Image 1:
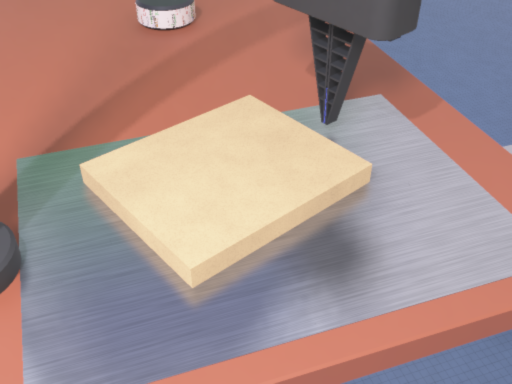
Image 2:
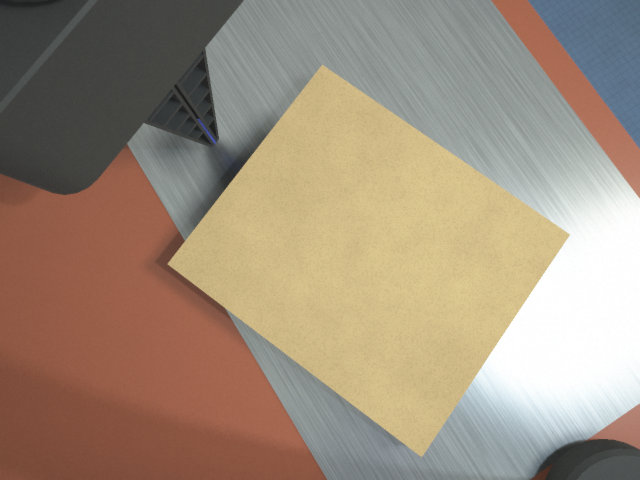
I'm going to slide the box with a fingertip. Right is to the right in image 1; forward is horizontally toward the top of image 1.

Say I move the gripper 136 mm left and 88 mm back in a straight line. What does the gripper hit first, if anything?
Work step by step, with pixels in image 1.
Path of the gripper's tip: (329, 121) to (191, 170)
Height above the table: 11 mm to 11 mm
After 30 mm, a finger hits the box at (299, 123).
Answer: The box
